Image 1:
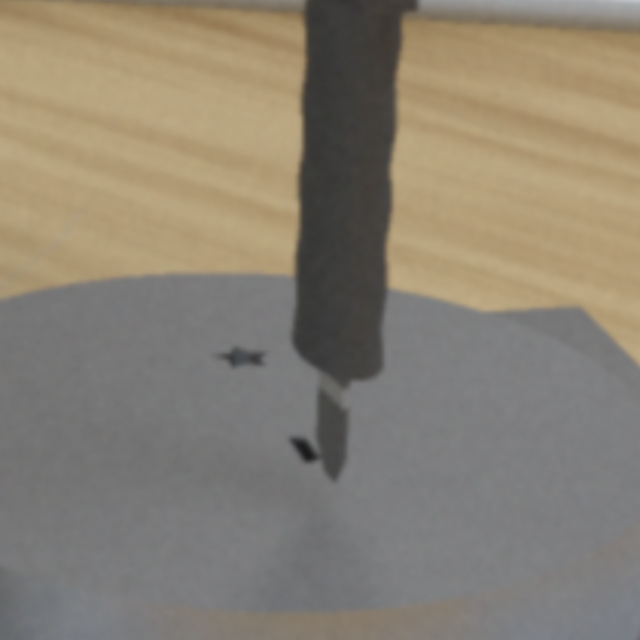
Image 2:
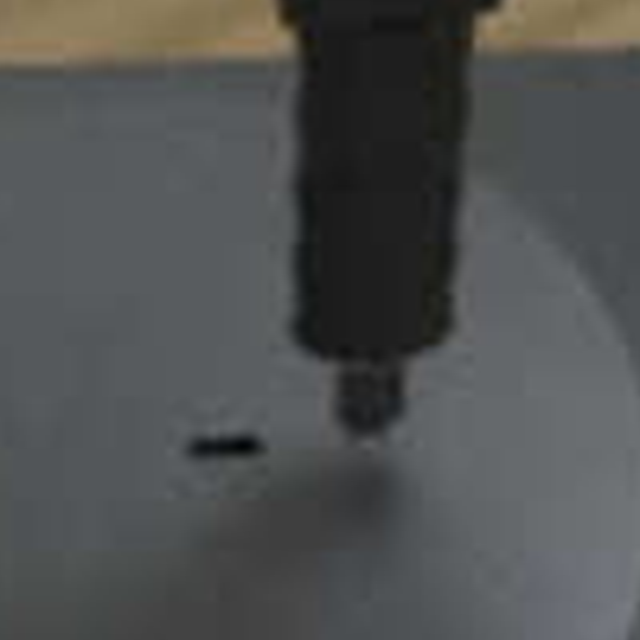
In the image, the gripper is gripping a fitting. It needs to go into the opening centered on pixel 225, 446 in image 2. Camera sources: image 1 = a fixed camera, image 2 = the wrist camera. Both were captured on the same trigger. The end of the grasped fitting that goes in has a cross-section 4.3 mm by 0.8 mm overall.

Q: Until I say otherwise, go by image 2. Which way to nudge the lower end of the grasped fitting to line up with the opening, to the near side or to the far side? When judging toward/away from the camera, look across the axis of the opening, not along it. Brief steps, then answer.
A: Image 2: tip at (367, 433), opening at (225, 446)
Image 1: tip at (330, 477), opening at (304, 449)
Let g be the gap along the axis, d the offset away from image 2's camera, and s the offset to the right in image 2
s ≈ 8.8 mm
In image 2 it looks -0.5 mm out along the axis: 0.62 g + 0.79 d - 0.03 s = -0.5
In image 1 it looks -2.0 mm out along the axis: 0.91 g + 0.17 d - 0.38 s = -2.0
Solving: g = 1.8 mm, d = -1.7 mm
Answer: far side
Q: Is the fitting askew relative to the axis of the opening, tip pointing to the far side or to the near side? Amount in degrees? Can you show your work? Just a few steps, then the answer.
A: Tip at (367, 433)
30 mm back along its center line: (382, 103)
If it were straight, that would be at (337, 87)
The difference has a component of 19.2 px to the near side
At about 13.21 px/mm, that's 19.2 / 13.21 = 1.5 mm
Its tail end leans asin(1.5 / 30) = 3° that way, so its tip points to the far side
Answer: 3° to the far side
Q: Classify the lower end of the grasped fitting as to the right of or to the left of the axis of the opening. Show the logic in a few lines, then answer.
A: Tip at (367, 433), opening at (225, 446)
Gap along the axis ≈ 1.8 mm
Pushed straight in, it lands at (369, 452)
Its miss has a component of 142.1 px right
Scale that way ≈ 16.23 px/mm
Offset = 142.1 / 16.23 = 8.8 mm
Answer: right
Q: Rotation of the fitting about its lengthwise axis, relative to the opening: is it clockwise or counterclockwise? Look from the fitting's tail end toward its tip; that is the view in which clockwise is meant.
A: counterclockwise
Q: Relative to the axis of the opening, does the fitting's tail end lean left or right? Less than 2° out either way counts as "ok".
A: right
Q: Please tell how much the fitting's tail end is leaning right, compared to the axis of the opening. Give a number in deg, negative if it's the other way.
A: +4
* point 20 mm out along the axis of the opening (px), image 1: (318, 206)
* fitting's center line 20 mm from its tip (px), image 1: (342, 234)
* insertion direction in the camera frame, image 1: [-0.07, 0.91, 0.40]
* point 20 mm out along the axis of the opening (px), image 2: (196, 228)
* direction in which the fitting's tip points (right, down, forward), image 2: [-0.02, 0.76, 0.65]
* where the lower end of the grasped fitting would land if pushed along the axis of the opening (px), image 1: (329, 498)
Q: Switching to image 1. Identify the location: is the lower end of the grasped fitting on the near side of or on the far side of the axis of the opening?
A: near side
